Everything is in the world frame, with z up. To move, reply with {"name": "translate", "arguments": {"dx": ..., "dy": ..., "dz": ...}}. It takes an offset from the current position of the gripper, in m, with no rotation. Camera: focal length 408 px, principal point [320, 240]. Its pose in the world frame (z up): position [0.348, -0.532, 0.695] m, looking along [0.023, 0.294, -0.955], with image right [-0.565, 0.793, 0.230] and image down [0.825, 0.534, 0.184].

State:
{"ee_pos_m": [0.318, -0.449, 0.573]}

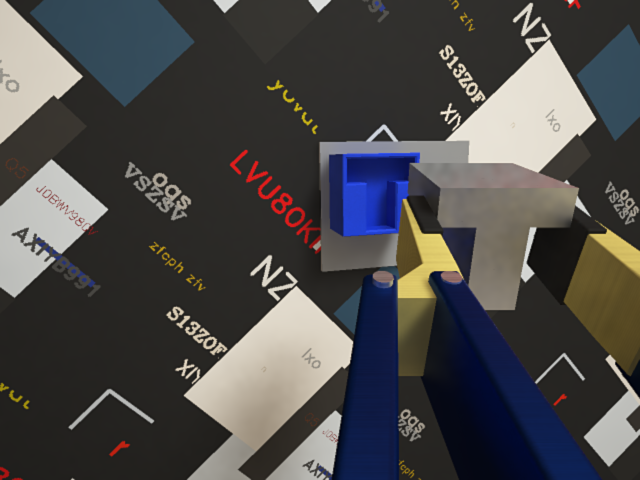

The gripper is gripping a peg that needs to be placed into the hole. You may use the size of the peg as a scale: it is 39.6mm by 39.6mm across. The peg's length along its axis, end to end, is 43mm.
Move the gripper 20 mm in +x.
{"name": "translate", "arguments": {"dx": 0.020, "dy": 0.000, "dz": 0.000}}
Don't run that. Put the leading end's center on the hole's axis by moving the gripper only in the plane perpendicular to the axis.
{"name": "translate", "arguments": {"dx": -0.001, "dy": -0.001, "dz": 0.000}}
